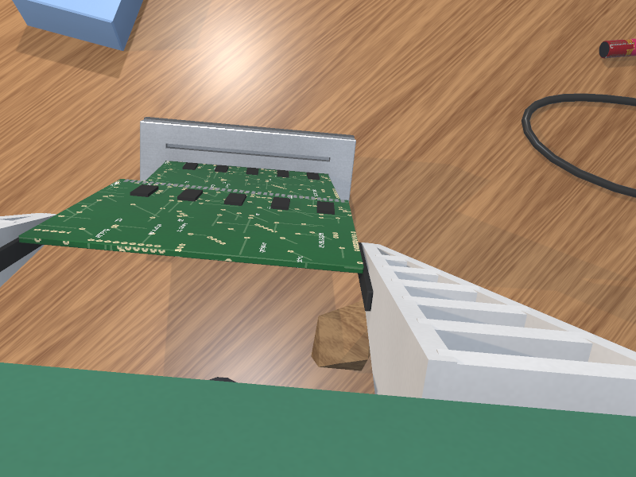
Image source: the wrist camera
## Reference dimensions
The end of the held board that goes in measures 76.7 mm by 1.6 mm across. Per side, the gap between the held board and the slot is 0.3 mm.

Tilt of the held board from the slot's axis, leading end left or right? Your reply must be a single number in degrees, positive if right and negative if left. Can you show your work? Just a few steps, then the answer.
Leading end at [235, 191]
50 mm back along its center line: [206, 233]
If it were straight, that would be at [222, 235]
The difference has a component of 15.6 px left
At about 4.01 px/mm, that's 15.6 / 4.01 = 3.9 mm
Its back end leans asin(3.9 / 50) = 4° that way, so its leading end points right
So: +4

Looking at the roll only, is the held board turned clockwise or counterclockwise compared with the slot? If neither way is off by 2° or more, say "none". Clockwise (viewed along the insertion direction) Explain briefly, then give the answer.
Across its leading end, its midline runs from [125, 181] to [343, 201]
Matched to the slot, that would run from [125, 181] to [343, 201]
So it's rolled about 0°
So: none

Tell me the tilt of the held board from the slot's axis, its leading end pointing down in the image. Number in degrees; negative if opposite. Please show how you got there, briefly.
Leading end at [235, 191]
50 mm back along its center line: [206, 233]
If it were straight, that would be at [222, 235]
The difference has a component of 2.3 px up in the image
At about 3.8 px/mm, that's 2.3 / 3.8 = 0.6 mm
Its back end leans asin(0.6 / 50) = 1° that way, so its leading end points down in the image
So: +1

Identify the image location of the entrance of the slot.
[249, 152]

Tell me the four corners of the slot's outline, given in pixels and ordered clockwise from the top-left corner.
[168, 143], [327, 157], [327, 161], [168, 148]

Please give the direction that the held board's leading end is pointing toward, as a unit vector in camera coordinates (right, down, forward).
[0.00, -0.29, 0.96]

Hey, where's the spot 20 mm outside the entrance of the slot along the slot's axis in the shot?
[247, 159]

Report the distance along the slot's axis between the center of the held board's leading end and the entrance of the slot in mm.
Unclear from nearly end-on: probably 59 to 87 mm. A side view would settle it.

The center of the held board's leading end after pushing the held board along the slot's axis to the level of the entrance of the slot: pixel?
[245, 154]
